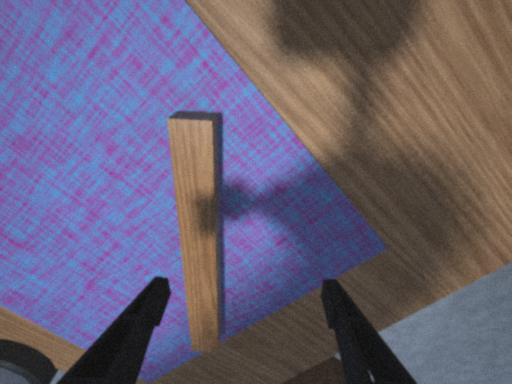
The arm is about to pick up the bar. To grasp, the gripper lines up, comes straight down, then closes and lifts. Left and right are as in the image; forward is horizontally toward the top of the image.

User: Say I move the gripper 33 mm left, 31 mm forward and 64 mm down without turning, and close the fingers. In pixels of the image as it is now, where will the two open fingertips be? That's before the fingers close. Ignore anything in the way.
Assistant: (137, 159) and (247, 160)

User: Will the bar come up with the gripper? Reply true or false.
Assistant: false
